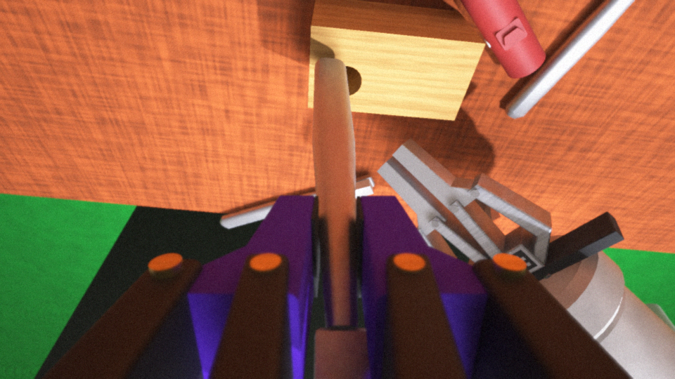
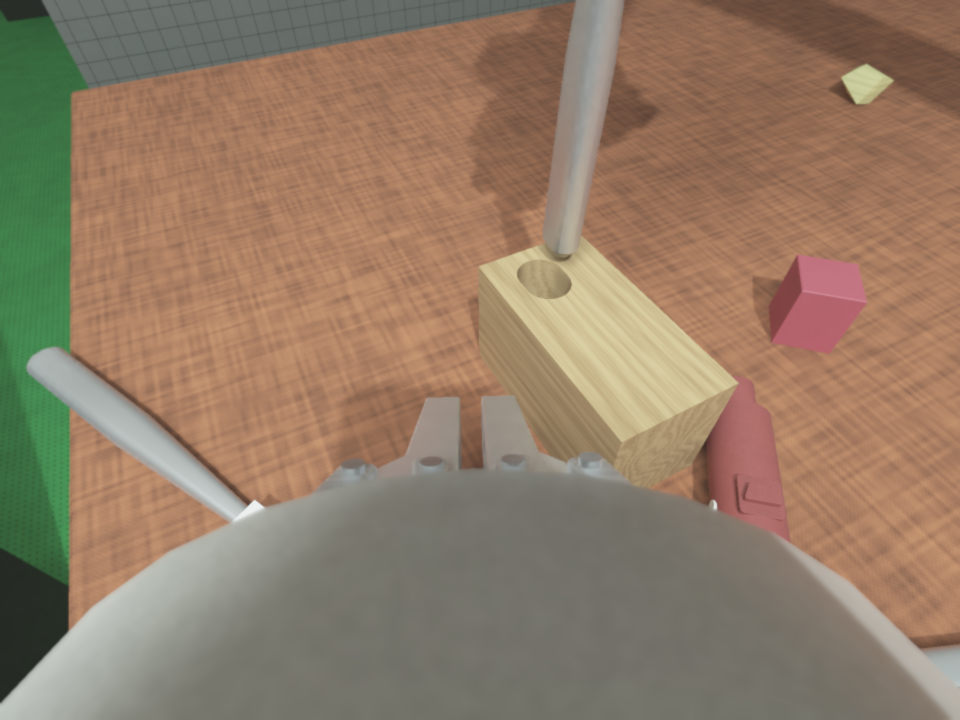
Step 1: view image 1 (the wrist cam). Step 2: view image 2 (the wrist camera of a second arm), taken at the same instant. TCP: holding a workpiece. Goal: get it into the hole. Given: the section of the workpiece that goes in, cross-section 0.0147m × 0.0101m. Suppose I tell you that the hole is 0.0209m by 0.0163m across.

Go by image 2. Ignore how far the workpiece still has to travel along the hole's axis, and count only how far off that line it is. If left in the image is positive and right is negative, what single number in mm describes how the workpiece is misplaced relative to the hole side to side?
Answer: -3.9 mm
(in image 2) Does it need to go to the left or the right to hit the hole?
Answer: left
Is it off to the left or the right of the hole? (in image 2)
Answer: right
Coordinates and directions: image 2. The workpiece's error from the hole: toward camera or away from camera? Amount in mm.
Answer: Away from camera, 11.0 mm.
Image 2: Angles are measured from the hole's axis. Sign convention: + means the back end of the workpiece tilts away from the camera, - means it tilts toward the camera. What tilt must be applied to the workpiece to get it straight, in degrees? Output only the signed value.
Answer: +2
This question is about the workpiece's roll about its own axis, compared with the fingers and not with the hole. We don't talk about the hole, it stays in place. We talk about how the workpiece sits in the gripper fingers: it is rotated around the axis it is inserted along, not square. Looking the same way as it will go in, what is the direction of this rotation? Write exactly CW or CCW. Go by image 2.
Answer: CW
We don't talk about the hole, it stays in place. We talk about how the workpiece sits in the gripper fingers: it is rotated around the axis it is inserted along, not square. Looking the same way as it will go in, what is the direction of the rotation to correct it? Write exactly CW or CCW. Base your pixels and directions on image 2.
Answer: CCW
